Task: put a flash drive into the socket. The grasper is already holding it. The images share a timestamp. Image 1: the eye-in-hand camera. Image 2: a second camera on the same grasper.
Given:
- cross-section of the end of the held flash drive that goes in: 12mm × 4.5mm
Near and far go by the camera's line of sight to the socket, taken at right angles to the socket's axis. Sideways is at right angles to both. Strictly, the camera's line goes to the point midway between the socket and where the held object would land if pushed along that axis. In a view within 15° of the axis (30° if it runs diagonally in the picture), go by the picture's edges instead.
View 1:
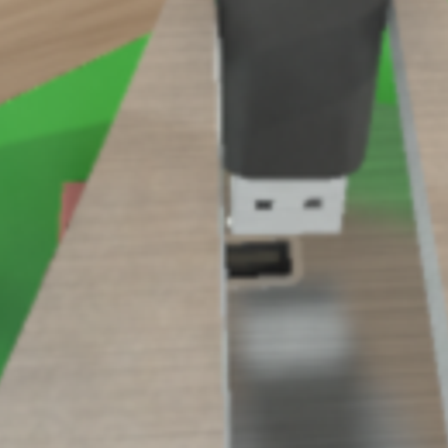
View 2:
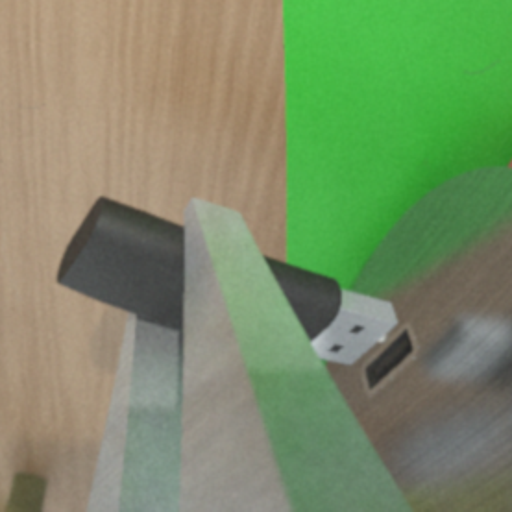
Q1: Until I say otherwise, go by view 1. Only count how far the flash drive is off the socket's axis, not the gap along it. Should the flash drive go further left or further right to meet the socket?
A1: left
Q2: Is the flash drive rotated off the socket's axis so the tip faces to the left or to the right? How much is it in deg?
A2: 4° left
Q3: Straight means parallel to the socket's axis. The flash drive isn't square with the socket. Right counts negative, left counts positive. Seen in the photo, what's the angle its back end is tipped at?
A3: -4°
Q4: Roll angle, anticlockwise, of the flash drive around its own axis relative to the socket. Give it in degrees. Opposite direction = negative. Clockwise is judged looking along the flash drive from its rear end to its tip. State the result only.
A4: 0
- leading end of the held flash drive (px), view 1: (284, 217)
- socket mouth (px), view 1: (237, 260)
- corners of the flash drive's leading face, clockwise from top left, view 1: (230, 202), (336, 200), (339, 234), (231, 235)
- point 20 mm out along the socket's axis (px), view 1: (228, 150)
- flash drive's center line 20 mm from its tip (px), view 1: (294, 101)
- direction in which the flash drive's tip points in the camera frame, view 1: [-0.04, 0.74, 0.68]
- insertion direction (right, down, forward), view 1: [0.03, 0.75, 0.66]
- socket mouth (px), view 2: (388, 360)
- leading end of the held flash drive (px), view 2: (371, 334)
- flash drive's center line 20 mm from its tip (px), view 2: (267, 307)
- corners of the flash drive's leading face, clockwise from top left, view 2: (345, 344), (391, 302), (398, 323), (350, 365)
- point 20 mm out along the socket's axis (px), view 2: (287, 341)
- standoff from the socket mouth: 7.8 mm
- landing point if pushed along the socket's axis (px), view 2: (408, 341)
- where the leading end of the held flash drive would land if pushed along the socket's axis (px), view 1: (286, 258)
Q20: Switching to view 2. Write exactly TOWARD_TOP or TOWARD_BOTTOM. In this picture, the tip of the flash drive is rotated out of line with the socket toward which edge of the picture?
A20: TOWARD_BOTTOM
